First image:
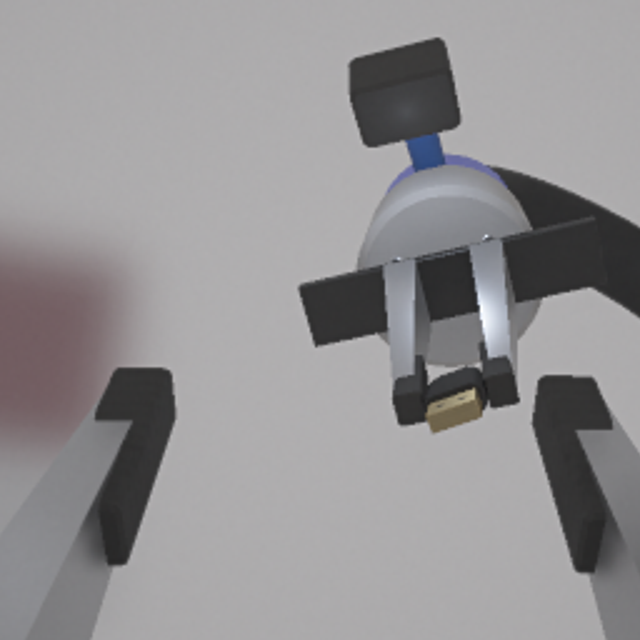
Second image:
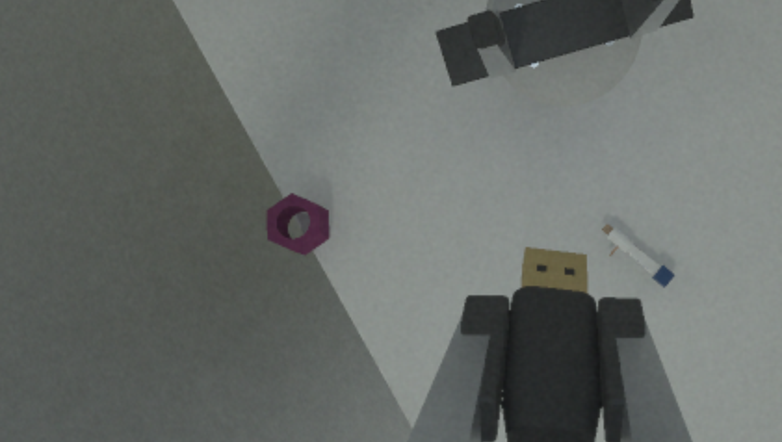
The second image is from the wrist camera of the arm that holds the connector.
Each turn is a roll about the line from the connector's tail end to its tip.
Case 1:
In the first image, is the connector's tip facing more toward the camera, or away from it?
Toward
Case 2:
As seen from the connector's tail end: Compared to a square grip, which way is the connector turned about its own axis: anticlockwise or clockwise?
Clockwise
